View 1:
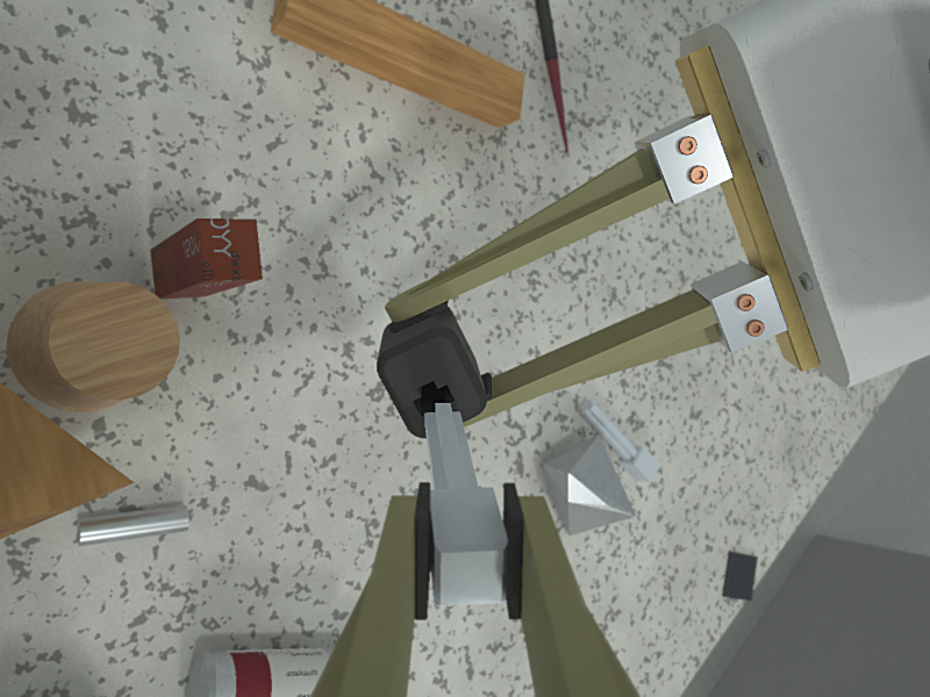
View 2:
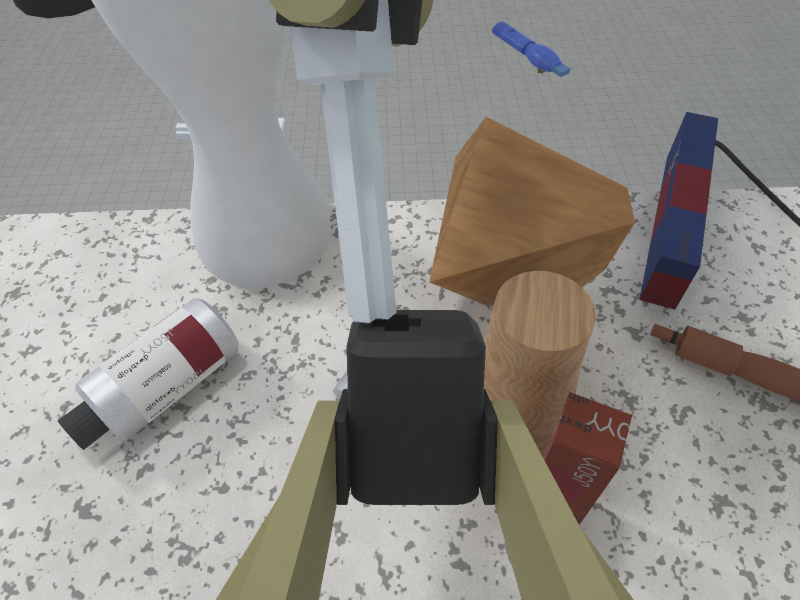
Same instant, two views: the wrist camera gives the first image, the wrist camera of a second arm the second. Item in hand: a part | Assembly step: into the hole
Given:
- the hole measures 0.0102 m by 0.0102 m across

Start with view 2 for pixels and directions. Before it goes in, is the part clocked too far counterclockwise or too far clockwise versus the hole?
clockwise

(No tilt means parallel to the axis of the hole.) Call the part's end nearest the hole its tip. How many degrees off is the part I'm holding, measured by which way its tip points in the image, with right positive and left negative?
5°

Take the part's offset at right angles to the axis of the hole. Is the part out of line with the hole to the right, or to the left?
left

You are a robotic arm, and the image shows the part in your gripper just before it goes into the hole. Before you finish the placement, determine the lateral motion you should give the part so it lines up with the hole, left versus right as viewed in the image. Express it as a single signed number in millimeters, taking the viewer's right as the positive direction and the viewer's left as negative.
+5.0 mm

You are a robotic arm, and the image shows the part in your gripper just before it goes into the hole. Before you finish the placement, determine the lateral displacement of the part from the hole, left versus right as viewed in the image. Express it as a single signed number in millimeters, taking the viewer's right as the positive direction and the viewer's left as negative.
-5.0 mm
